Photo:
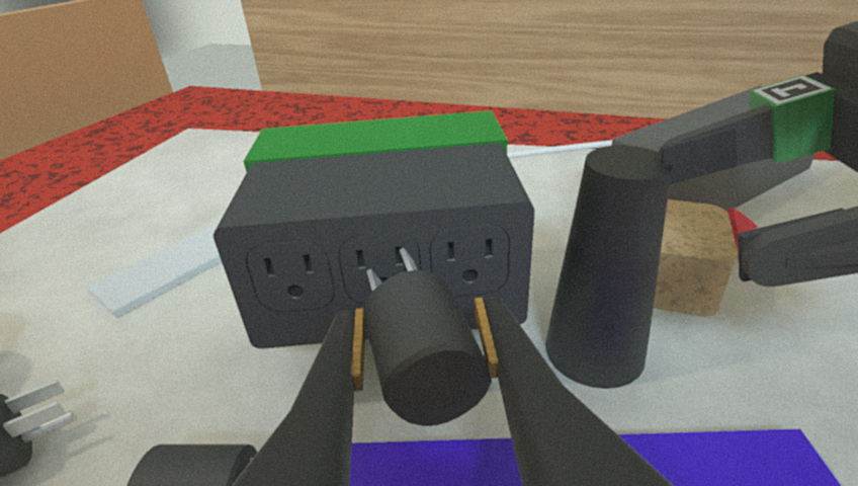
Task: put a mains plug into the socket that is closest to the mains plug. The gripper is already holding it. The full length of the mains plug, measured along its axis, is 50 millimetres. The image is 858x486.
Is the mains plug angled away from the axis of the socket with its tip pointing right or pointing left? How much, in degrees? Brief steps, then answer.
Tip at (397, 274)
50 mm back along its center line: (440, 389)
If it were straight, that would be at (402, 395)
The difference has a component of 38.4 px right
At about 4.0 px/mm, that's 38.4 / 4.0 = 9.6 mm
Its back end leans asin(9.6 / 50) = 11° that way, so its tip points left
Answer: 11° left
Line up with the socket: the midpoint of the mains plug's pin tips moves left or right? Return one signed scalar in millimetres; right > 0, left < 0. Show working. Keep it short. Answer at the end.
Tip at (397, 274), socket at (381, 270)
Gap along the axis ≈ 2.6 mm
Pushed straight in, it lands at (397, 270)
Its miss has a component of 16.4 px right
Scale that way ≈ 2.98 px/mm
Offset = 16.4 / 2.98 = 5.5 mm
Answer: -5.5
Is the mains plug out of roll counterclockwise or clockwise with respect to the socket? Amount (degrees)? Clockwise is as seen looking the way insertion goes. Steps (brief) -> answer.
Across its tip, its midline runs from (380, 286) to (415, 263)
Matched to the socket, that would run from (377, 279) to (418, 270)
So it's rolled about 26° counterclockwise
Answer: 26° counterclockwise
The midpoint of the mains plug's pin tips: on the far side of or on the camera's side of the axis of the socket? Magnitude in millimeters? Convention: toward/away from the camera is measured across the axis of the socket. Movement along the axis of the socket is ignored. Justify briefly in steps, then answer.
Tip at (397, 274), socket at (381, 270)
Gap along the axis ≈ 2.6 mm
Pushed straight in, it lands at (397, 270)
Its miss has a component of 0.4 px away from the camera
Scale that way ≈ 2.4 px/mm
Offset = 0.4 / 2.4 = 0.2 mm
Answer: 0.2 mm to the far side
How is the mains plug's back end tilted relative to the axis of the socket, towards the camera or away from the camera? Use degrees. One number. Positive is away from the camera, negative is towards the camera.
-1
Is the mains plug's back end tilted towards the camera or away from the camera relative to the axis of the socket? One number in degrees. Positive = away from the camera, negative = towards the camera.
-1
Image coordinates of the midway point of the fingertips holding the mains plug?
(419, 310)
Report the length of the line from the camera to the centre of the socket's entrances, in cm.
16.8 cm
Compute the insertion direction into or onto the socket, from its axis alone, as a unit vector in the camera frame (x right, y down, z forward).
[-0.07, -0.55, 0.83]
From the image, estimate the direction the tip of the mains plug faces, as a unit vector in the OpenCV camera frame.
[-0.26, -0.53, 0.81]
